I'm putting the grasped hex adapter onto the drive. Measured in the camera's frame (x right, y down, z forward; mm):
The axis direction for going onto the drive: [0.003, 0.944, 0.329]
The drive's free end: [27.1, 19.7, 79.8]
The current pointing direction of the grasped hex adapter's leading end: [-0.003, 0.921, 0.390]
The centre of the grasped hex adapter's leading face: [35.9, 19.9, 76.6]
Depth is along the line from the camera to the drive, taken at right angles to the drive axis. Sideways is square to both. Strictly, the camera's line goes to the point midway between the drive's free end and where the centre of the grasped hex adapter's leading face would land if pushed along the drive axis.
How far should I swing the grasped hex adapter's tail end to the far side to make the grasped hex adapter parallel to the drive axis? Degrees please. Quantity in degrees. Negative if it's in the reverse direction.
3.3
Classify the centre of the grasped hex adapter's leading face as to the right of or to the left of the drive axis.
Right
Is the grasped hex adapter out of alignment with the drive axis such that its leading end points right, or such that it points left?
Left
